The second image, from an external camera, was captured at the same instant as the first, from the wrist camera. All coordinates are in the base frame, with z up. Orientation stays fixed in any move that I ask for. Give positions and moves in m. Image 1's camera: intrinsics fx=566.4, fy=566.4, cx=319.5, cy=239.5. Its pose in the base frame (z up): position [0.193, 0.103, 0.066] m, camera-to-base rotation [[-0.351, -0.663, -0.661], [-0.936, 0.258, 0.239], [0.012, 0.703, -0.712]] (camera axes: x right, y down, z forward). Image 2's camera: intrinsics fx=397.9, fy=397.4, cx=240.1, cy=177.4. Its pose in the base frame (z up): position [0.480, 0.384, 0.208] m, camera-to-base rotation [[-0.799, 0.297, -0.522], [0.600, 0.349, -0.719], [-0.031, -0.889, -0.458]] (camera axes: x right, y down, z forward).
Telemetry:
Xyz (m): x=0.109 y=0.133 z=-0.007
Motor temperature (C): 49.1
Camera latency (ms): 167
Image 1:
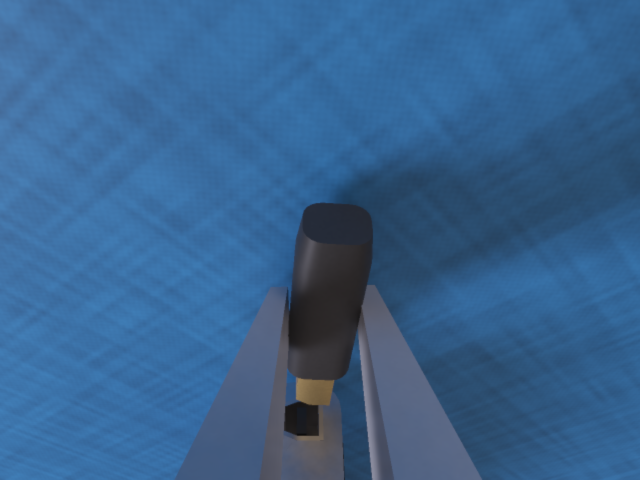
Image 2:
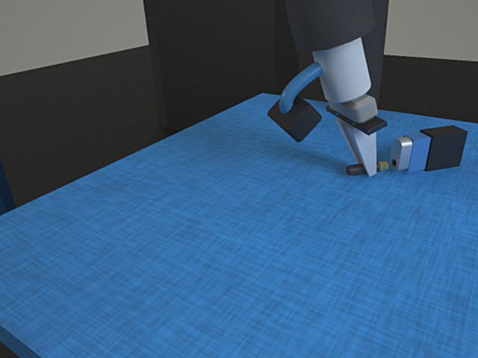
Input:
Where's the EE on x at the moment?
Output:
0.109 m
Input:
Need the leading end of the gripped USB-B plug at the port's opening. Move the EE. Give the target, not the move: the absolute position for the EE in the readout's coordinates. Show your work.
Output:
Now at x=0.109 y=0.133 z=-0.007
Move by x=-0.006 y=0.005 z=0.003
x: 0.109 - 0.006 = 0.103
y: 0.133 + 0.005 = 0.138
z: -0.007 + 0.003 = -0.004
Answer: x=0.103 y=0.138 z=-0.004
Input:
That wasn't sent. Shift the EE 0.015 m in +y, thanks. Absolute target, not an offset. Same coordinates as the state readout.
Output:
x=0.109 y=0.148 z=-0.007
